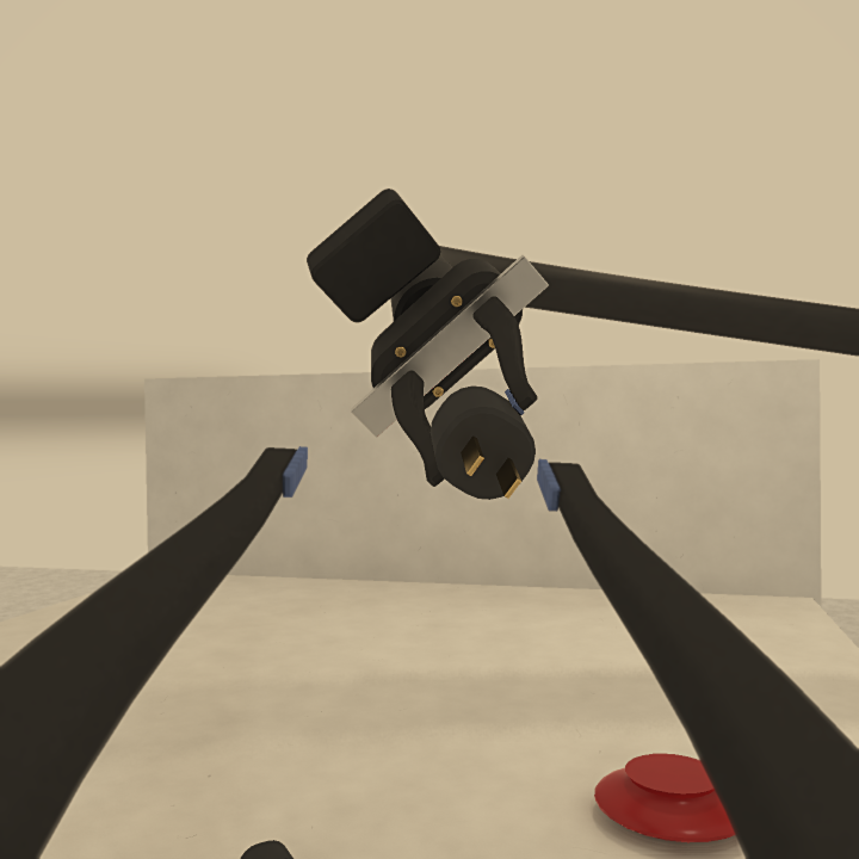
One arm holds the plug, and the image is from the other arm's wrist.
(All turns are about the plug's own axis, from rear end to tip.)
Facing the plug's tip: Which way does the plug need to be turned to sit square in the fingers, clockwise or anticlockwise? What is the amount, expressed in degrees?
Clockwise, 14 deg

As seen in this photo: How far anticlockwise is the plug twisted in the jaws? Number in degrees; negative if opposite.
+14

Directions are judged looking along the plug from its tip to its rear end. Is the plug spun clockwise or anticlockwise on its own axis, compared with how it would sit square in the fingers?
Anticlockwise

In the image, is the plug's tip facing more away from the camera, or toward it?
Toward

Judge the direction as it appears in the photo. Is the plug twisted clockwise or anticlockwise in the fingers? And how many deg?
Anticlockwise, 14 deg
